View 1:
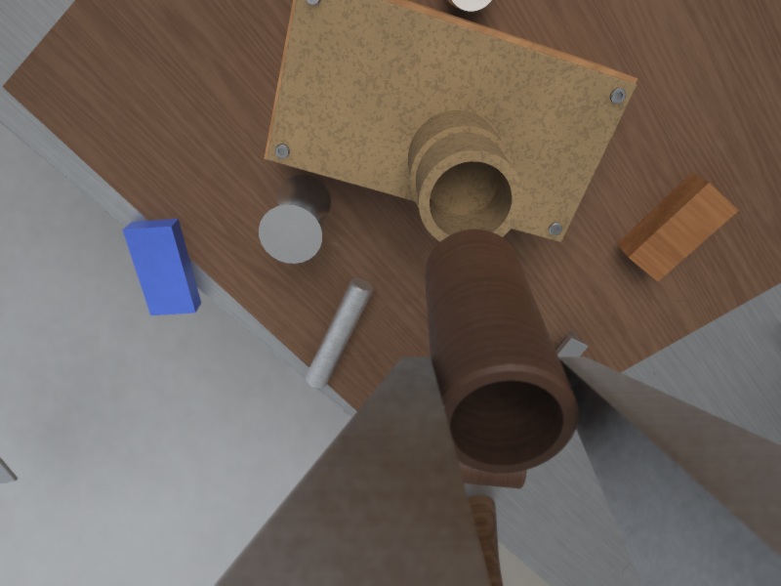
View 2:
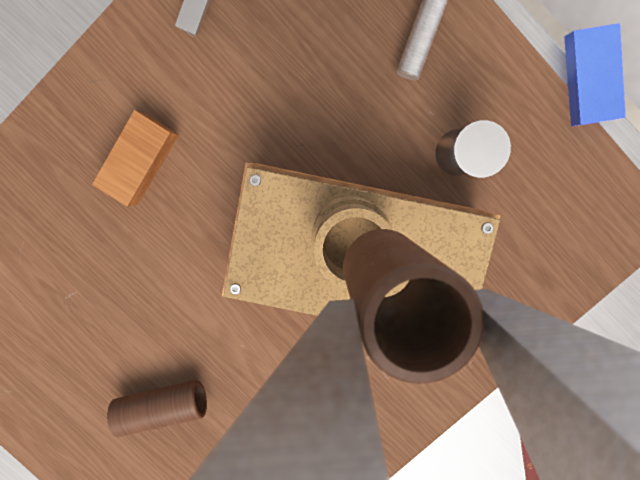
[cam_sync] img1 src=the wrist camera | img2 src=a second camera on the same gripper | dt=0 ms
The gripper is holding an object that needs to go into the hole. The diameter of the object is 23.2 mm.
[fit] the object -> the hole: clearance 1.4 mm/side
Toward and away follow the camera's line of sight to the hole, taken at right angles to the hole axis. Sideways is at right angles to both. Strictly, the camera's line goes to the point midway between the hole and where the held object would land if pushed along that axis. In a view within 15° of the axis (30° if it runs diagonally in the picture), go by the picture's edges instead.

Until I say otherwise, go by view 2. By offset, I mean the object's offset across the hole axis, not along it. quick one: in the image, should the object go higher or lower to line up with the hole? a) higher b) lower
b

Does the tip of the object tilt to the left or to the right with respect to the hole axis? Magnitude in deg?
Left, 1°

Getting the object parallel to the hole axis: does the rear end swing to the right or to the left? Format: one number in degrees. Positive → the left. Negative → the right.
1
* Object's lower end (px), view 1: (472, 272)
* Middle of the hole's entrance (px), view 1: (470, 202)
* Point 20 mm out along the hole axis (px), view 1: (479, 226)
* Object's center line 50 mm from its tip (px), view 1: (502, 409)
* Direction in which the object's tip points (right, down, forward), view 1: [0.03, -0.49, 0.87]
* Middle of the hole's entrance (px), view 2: (355, 250)
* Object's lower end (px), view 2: (382, 267)
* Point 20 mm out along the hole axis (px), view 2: (359, 259)
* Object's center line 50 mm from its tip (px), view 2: (418, 319)
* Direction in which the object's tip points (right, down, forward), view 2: [-0.01, -0.14, 0.99]
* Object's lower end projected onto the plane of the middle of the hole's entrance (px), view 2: (368, 244)
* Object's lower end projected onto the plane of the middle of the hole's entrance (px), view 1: (453, 208)
